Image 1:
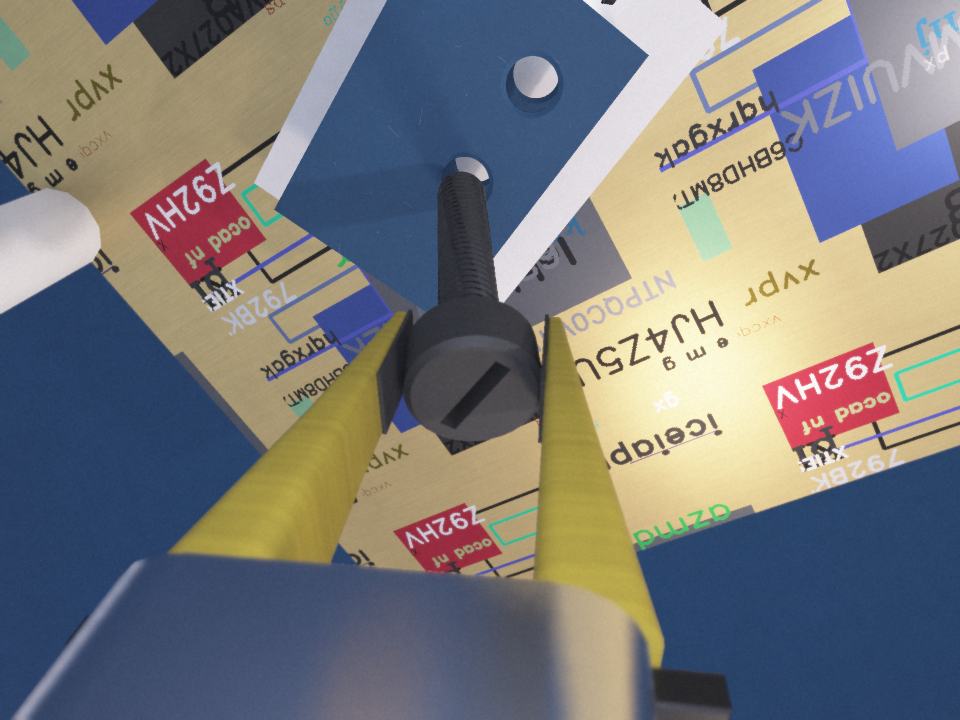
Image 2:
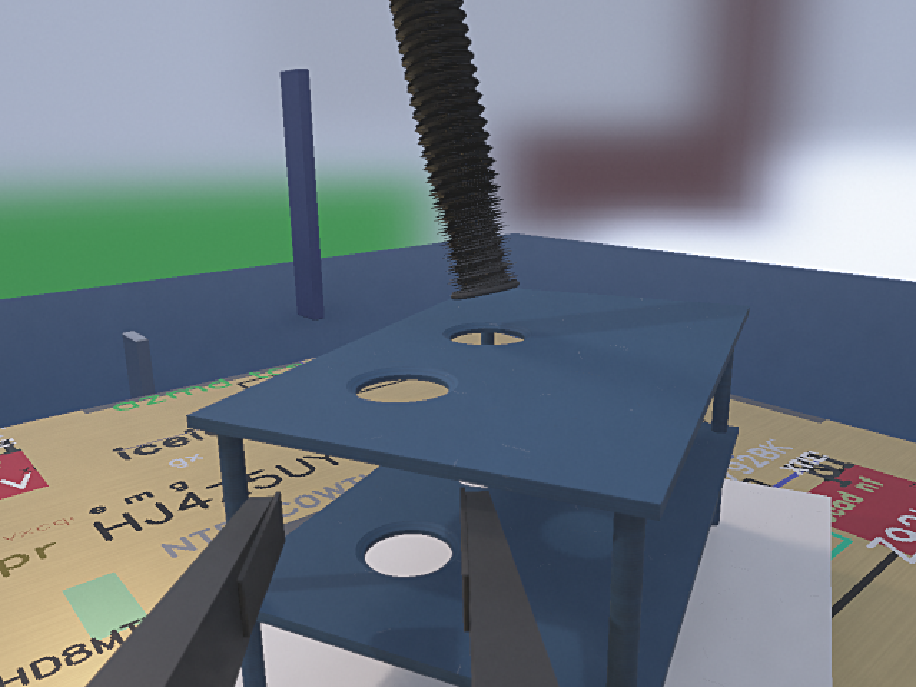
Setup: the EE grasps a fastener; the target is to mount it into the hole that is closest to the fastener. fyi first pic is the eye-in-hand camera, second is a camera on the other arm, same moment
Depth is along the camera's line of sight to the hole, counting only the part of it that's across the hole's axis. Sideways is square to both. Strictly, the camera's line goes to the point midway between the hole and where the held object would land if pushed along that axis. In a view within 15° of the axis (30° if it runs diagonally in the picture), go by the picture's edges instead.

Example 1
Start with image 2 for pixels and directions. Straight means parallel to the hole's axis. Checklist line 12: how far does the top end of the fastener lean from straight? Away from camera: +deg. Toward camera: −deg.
8°

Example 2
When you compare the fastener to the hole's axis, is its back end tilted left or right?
Left

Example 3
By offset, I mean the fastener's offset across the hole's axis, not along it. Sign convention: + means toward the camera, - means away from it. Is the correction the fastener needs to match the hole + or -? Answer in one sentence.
The correction is +.

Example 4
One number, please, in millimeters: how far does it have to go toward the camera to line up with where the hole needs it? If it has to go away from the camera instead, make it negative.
+2 mm

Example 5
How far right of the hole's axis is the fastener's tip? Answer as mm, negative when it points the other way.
0
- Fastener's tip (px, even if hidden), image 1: [461, 193]
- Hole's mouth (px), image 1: [464, 182]
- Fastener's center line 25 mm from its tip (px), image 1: [463, 221]
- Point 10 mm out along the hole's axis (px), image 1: [461, 188]
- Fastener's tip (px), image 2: [485, 293]
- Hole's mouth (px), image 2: [487, 333]
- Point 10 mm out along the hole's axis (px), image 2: [487, 297]
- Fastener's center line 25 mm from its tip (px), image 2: [467, 202]
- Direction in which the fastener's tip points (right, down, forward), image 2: [0.20, 0.97, 0.11]
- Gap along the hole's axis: 11 mm
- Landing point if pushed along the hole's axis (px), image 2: [485, 331]
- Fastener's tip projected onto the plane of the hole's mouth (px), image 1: [464, 186]

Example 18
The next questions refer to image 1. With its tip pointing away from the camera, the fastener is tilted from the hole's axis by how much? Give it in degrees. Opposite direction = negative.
-4

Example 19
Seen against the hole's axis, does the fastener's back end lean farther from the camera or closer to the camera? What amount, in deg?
4° farther
